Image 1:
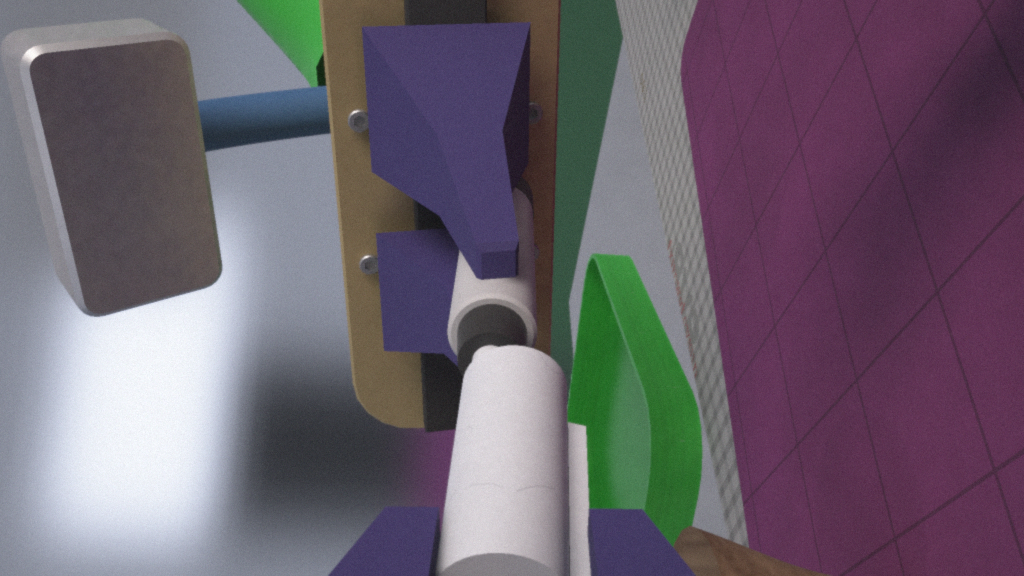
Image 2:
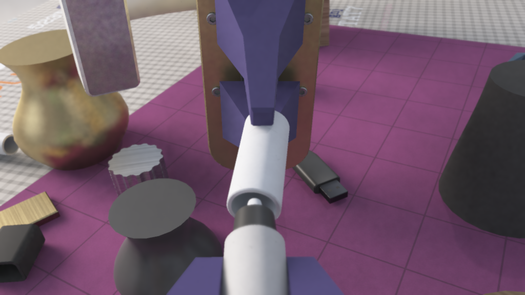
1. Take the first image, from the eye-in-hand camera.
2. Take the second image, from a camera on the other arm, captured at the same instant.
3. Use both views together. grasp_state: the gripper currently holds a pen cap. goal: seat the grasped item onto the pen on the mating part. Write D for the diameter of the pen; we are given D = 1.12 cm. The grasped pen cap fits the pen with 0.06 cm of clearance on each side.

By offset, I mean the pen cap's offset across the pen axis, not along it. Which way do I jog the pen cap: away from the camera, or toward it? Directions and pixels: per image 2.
toward

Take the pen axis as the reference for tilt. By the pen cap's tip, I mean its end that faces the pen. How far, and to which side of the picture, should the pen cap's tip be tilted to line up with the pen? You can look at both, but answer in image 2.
7° to the right

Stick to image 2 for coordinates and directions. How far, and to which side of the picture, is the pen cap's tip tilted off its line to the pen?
7° to the left

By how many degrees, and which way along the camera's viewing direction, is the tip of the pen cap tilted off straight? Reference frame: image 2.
2° away from the camera

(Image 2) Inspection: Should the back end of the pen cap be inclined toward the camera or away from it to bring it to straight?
The back end should be inclined 2° away from the camera.

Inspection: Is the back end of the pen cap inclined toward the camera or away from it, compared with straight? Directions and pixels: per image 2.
The back end is inclined 2° toward the camera.
